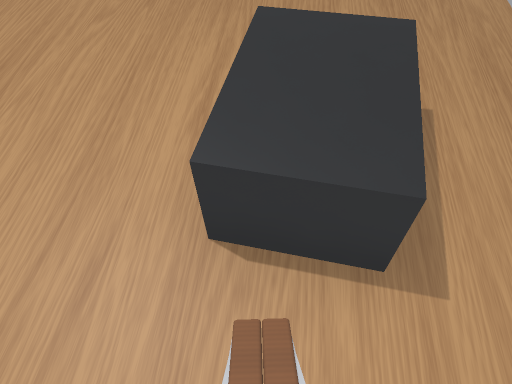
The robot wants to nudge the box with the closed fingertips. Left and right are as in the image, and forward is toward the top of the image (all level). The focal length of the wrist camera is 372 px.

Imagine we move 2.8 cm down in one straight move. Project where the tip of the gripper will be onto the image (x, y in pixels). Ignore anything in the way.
[262, 364]

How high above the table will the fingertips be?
2.4 cm

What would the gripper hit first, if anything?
Nothing
